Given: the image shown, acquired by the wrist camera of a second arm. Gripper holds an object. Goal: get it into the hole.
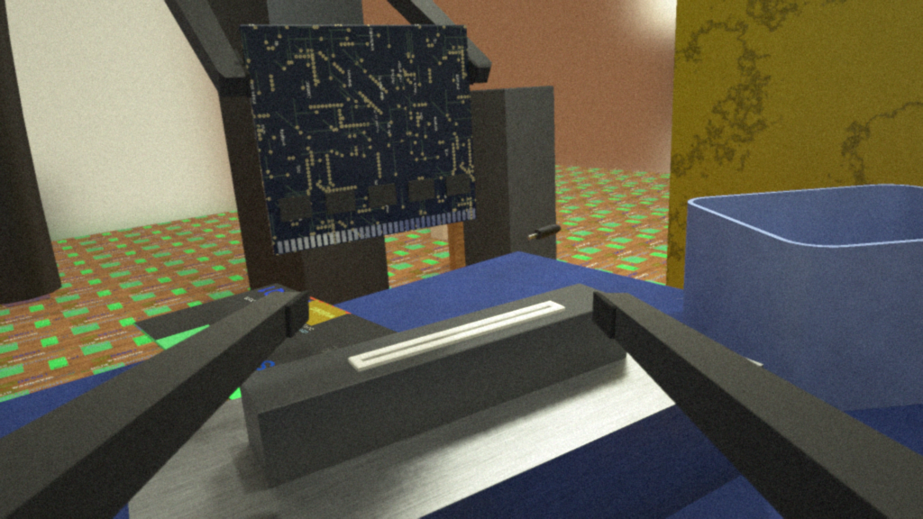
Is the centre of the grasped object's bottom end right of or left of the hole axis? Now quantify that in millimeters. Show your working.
Lower end at (383, 235), hole at (465, 329)
Gap along the axis ≈ 31.2 mm
Pushed straight in, it lands at (391, 323)
Its miss has a component of 72.3 px left
Scale that way ≈ 2.99 px/mm
Offset = 72.3 / 2.99 = 24.2 mm
=> 24.2 mm left

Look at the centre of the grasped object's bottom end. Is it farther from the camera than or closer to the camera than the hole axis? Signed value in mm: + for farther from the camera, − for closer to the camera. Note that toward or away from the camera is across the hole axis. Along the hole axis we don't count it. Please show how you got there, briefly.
Lower end at (383, 235), hole at (465, 329)
Gap along the axis ≈ 31.2 mm
Pushed straight in, it lands at (391, 323)
Its miss has a component of 12.7 px farther from the camera
Scale that way ≈ 1.12 px/mm
Offset = 12.7 / 1.12 = 11.3 mm
=> +11.3

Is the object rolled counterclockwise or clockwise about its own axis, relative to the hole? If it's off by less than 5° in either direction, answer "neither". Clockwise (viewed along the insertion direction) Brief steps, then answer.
Across its lower end, its midline runs from (278, 254) to (472, 219)
Matched to the hole, that would run from (279, 254) to (471, 219)
So it's rolled about 1° clockwise
=> neither

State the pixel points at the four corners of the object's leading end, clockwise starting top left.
(278, 253), (470, 219), (473, 219), (279, 254)

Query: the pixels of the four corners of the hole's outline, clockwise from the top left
(362, 357), (547, 304), (552, 306), (365, 360)

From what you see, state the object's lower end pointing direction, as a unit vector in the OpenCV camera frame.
[0.06, 0.96, 0.27]

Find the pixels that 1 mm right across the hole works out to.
3.0

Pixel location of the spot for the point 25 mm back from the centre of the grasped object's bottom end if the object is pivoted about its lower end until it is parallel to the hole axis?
(375, 158)
